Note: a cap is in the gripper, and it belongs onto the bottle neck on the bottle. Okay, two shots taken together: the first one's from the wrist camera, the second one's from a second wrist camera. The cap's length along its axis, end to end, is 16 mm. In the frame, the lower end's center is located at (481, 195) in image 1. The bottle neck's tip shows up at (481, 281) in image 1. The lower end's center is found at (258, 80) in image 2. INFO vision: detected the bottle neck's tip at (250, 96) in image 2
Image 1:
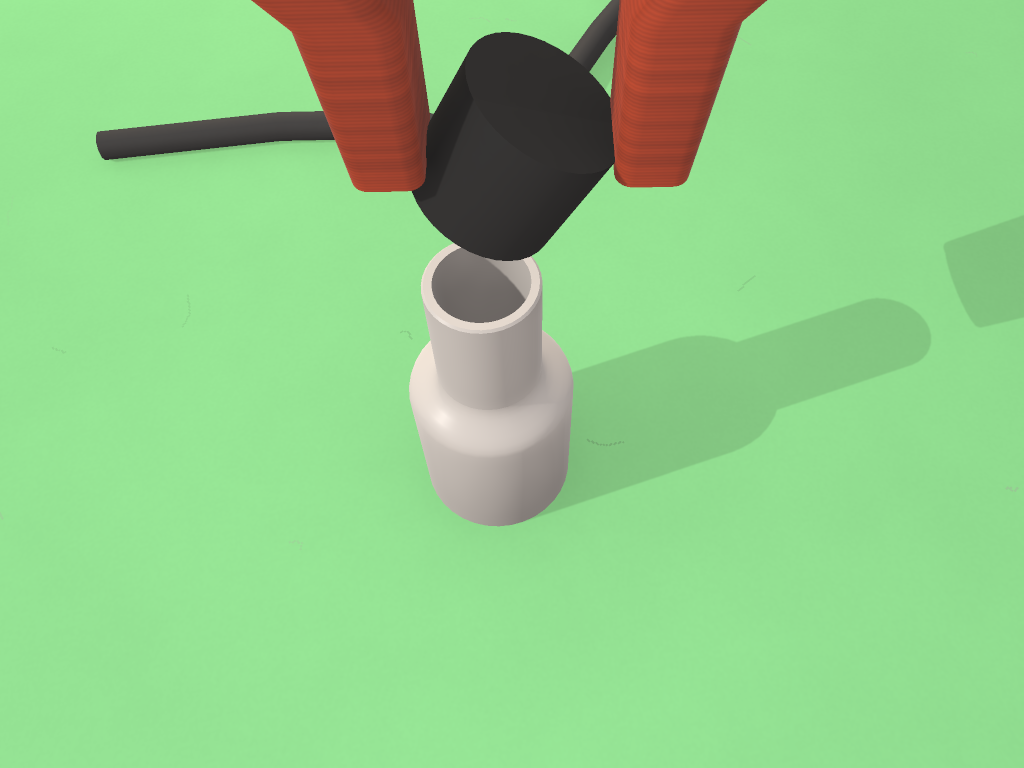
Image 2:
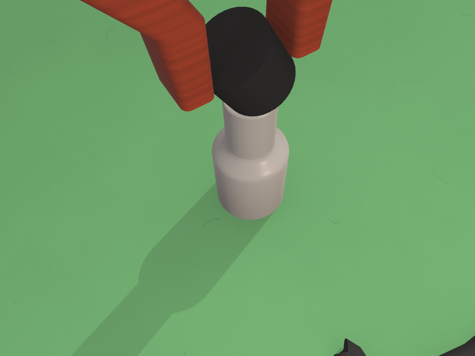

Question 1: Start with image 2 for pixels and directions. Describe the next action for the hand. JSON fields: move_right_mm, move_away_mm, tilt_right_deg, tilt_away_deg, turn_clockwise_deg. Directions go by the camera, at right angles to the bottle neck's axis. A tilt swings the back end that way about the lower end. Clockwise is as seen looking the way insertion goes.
{"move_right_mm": -2.2, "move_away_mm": 4.3, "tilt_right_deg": 24, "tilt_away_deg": 17, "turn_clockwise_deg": 0}
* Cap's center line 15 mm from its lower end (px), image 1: (542, 107)
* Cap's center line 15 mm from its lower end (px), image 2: (231, 49)
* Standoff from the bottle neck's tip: 10.6 mm
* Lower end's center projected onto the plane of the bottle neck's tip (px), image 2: (258, 108)
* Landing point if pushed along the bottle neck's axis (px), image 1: (486, 252)
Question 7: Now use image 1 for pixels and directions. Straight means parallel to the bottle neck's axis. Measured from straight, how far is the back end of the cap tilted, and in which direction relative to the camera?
3°, toward the camera
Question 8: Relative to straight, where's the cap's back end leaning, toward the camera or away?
It's leaning toward the camera.
